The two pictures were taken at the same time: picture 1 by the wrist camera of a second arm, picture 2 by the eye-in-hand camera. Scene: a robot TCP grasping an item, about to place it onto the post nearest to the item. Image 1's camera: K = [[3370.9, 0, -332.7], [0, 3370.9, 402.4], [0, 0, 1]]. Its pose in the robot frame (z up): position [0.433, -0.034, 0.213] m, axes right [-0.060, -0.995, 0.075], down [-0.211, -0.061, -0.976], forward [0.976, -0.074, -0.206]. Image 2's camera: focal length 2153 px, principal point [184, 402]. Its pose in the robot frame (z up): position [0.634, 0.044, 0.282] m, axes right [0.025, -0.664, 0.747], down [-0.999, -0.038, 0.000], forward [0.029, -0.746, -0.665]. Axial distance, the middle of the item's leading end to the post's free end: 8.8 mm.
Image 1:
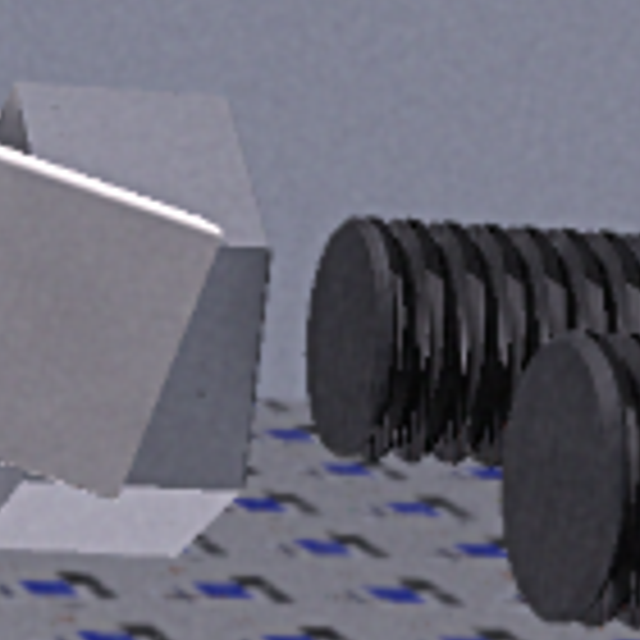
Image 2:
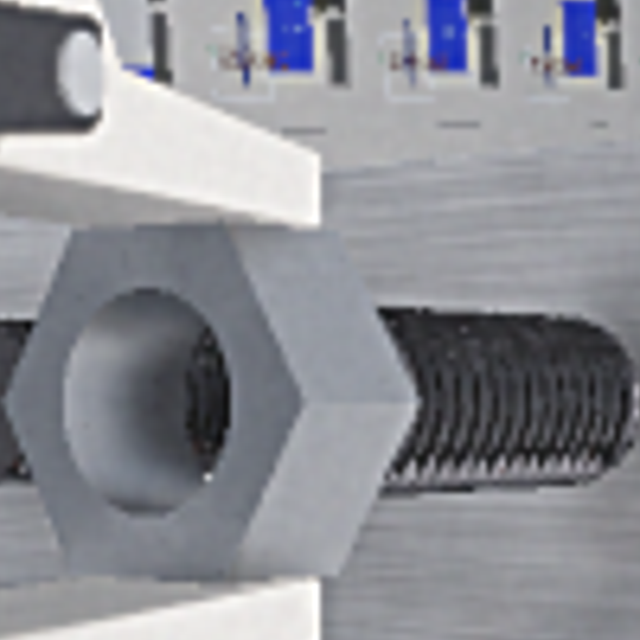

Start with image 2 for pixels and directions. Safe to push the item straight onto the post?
Yes. It's lined up and straight, so slide it straight on.
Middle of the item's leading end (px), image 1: [205, 329]
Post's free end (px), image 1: [339, 337]
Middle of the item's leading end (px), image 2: [264, 402]
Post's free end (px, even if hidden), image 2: [334, 401]
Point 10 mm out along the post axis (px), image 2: [254, 401]
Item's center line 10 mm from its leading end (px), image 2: [177, 402]
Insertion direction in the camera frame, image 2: [0.66, 0.00, 0.75]
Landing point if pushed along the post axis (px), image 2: [334, 402]
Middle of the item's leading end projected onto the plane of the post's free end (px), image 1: [340, 337]
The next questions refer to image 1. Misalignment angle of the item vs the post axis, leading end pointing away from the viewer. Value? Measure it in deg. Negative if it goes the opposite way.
0
